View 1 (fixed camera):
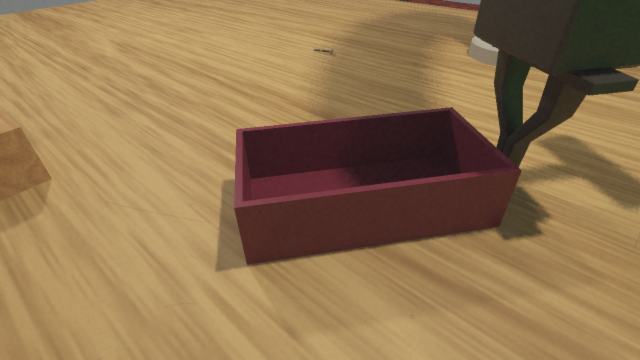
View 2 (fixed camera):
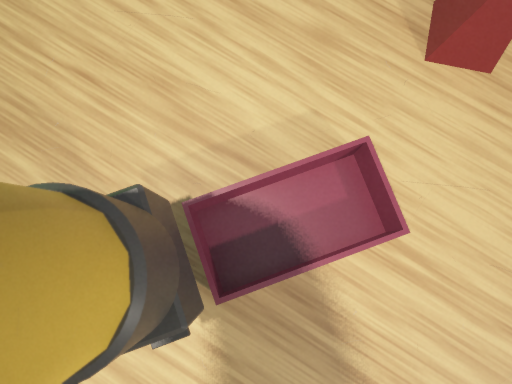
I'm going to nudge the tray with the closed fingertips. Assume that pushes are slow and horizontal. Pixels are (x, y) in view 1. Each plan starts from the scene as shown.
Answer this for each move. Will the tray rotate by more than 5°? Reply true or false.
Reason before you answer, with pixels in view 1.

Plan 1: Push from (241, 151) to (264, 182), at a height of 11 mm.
Center of mass: (362, 182)
Looking along the push, its line passes 52 mm right of the center of mass.
Pushing on the right turns it counterclockwise.
Answer: true

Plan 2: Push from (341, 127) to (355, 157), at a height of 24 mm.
Center of mass: (362, 182)
The line of the push goes through the center of mass.
That leaves almost no lever to turn it.
Answer: false

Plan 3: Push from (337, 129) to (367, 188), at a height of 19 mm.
Center of mass: (362, 182)
The line of the push goes through the center of mass.
That leaves almost no lever to turn it.
Answer: false

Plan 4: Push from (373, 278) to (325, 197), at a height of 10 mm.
Center of mass: (362, 182)
Looking along the push, its line passes 24 mm left of the center of mass.
Pushing on the left turns it clockwise.
Answer: true

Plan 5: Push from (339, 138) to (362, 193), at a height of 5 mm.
Center of mass: (362, 182)
Looking along the push, its line passes 2 mm left of the center of mass.
That leaves almost no lever to turn it.
Answer: false

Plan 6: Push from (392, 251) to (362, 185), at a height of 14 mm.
Center of mass: (362, 182)
The line of the push goes through the center of mass.
That leaves almost no lever to turn it.
Answer: false
